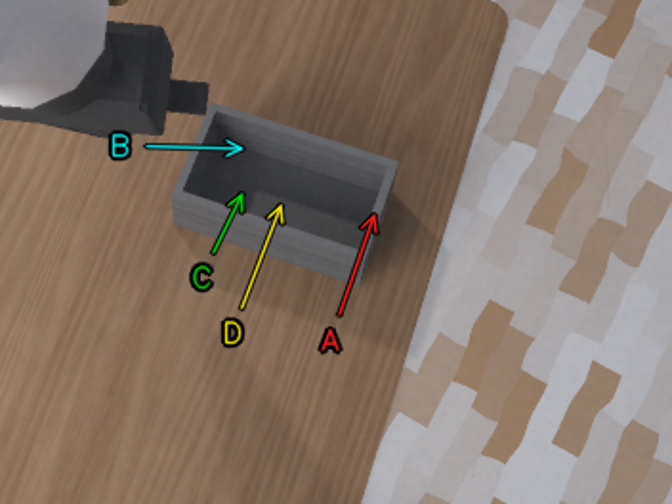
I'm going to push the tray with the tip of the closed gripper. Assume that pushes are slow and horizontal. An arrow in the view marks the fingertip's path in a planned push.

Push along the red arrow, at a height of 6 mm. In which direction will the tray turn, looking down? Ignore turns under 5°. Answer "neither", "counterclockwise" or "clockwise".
counterclockwise
